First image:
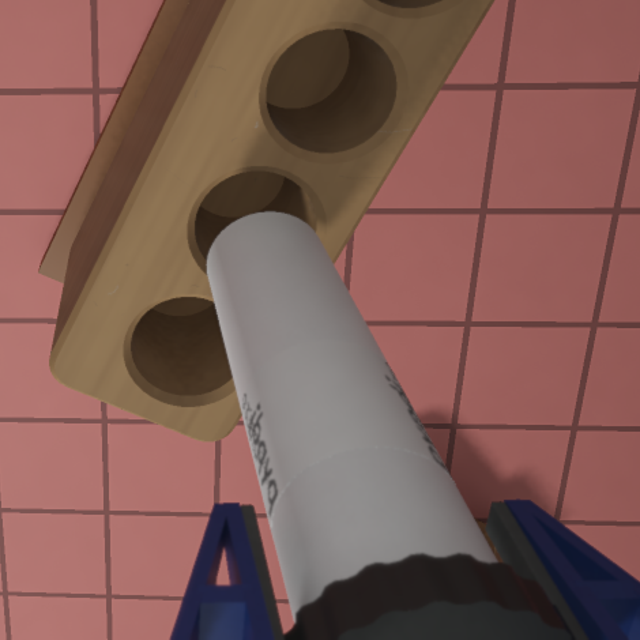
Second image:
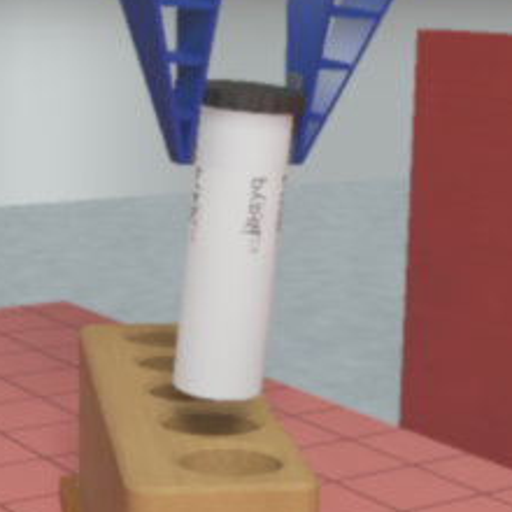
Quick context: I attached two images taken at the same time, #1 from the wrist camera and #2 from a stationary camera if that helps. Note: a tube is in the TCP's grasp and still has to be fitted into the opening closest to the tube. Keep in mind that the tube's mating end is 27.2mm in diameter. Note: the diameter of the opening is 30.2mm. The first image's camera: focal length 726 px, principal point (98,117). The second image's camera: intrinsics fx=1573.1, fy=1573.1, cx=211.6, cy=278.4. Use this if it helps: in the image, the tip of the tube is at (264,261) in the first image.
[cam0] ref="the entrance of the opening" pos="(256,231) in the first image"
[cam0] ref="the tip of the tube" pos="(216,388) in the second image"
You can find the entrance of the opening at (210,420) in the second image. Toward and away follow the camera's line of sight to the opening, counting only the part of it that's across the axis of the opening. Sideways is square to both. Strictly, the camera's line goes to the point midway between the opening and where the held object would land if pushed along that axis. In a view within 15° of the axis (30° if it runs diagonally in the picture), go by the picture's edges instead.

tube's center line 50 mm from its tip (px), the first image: (327,421)

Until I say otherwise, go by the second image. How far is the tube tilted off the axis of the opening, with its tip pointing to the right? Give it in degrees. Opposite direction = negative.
-5

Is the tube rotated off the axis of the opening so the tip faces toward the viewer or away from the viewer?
away

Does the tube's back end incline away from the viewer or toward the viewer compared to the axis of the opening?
toward

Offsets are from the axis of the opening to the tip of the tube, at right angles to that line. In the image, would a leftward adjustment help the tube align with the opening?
Yes

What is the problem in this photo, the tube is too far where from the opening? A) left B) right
B
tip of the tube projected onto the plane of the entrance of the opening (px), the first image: (256,240)
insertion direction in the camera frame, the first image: [0.05, -0.28, 0.96]
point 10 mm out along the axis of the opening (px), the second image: (211,389)
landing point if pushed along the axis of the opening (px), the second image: (216,422)
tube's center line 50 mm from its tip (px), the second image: (234,230)
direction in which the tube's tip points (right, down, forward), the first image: [0.00, -0.36, 0.93]

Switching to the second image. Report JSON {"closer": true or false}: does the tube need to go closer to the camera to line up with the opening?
{"closer": false}
